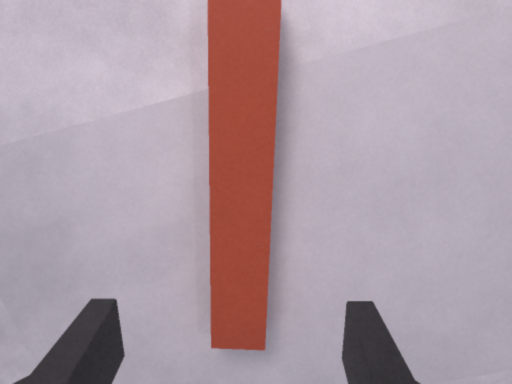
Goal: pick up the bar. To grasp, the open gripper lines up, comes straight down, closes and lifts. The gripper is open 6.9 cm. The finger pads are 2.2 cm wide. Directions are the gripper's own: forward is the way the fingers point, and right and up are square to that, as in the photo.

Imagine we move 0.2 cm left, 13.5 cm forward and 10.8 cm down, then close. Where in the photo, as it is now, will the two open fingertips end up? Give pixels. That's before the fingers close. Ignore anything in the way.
(199, 328) and (295, 329)

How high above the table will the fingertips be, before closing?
1.6 cm

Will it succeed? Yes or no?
Yes

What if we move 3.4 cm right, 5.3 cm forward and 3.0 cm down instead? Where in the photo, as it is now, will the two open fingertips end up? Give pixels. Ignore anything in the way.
(240, 307) and (392, 309)

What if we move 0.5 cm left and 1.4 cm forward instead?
(120, 302) and (321, 303)
